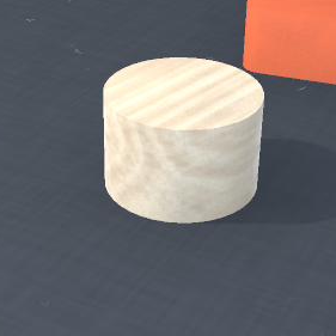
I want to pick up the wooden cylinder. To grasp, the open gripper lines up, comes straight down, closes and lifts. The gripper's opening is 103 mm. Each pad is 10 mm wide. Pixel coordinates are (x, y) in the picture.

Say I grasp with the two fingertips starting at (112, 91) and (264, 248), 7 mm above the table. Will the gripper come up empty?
No.
